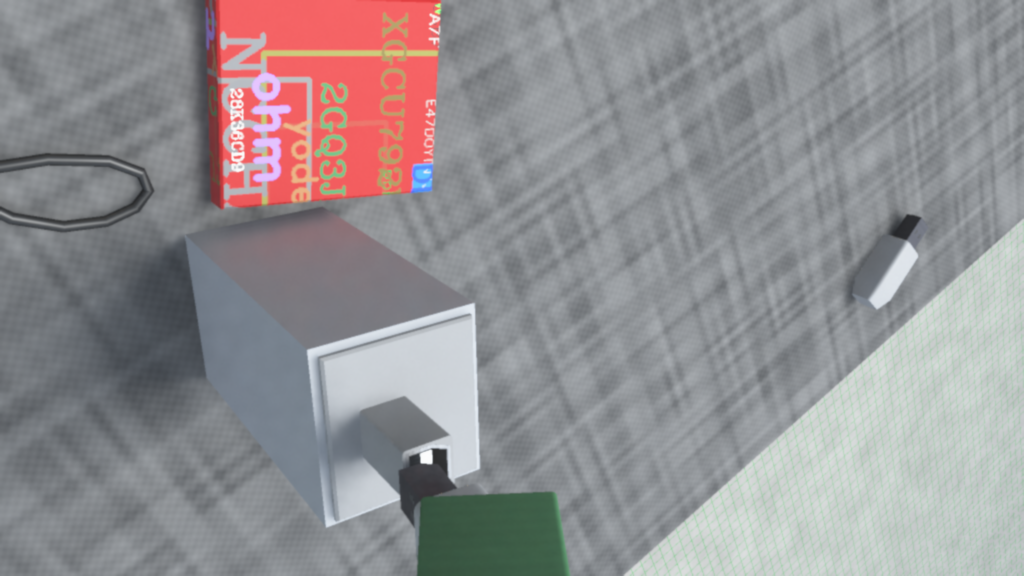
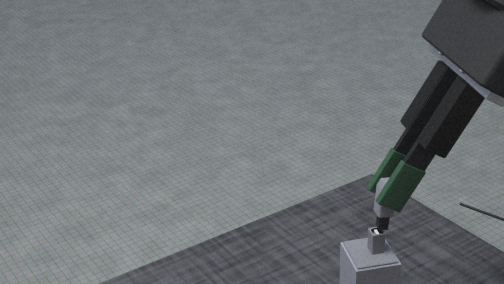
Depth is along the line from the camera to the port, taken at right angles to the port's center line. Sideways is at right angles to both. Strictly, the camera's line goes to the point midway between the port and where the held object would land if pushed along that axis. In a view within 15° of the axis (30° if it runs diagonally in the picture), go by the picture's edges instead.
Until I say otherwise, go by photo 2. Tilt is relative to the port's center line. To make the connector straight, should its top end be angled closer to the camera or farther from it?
It should be angled closer to the camera.

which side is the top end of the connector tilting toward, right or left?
right

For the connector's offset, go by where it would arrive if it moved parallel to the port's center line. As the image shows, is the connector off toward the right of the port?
Yes

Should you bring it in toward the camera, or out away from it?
In toward the camera

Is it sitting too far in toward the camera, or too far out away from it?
Too far out away from it
